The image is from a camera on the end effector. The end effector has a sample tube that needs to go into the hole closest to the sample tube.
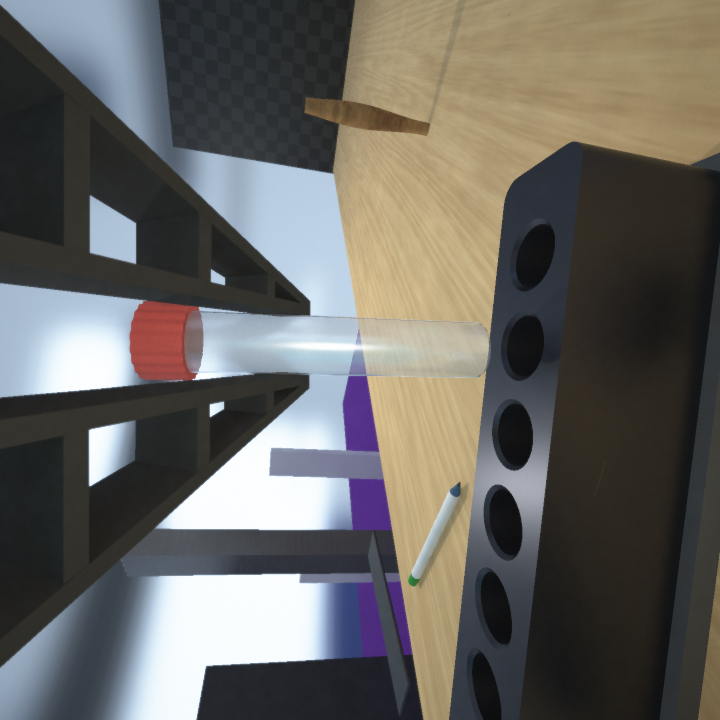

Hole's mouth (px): (520, 345)
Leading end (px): (478, 350)
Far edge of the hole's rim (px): (503, 344)
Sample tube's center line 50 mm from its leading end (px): (297, 344)
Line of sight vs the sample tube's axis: 64°
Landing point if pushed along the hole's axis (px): (512, 353)
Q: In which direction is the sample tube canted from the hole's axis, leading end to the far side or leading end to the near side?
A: Near side
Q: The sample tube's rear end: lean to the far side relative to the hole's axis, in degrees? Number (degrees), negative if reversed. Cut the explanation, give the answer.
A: 2
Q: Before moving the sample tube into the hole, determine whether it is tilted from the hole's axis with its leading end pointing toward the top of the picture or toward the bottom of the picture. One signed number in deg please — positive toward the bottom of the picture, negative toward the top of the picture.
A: -4
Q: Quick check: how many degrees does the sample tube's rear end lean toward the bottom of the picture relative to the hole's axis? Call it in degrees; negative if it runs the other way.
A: 4
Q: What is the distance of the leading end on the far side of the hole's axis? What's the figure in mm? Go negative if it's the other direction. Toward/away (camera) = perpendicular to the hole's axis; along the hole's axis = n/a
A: 3
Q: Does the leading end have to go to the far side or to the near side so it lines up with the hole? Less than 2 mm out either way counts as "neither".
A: Near side
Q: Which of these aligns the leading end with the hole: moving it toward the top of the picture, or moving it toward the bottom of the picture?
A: Up
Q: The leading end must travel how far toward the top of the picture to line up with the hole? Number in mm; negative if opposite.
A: 2
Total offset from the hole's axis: 4 mm
